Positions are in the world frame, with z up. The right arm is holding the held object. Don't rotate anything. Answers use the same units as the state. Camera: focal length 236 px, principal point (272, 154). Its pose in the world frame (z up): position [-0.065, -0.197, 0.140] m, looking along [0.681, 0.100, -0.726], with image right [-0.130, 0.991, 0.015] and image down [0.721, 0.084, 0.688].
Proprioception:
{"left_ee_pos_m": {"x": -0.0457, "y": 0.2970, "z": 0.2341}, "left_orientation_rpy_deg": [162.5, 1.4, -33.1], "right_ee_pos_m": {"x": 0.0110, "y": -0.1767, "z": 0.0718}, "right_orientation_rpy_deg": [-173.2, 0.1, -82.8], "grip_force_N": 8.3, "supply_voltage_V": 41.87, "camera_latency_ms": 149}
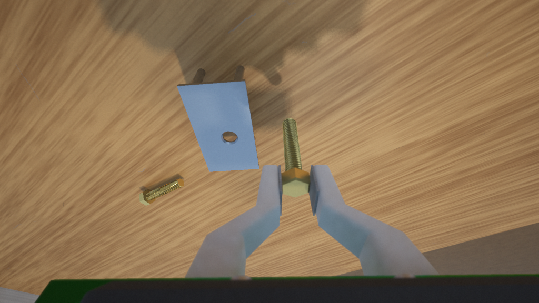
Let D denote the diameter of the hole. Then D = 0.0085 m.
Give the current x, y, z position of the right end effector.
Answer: {"x": 0.0110, "y": -0.1767, "z": 0.0718}
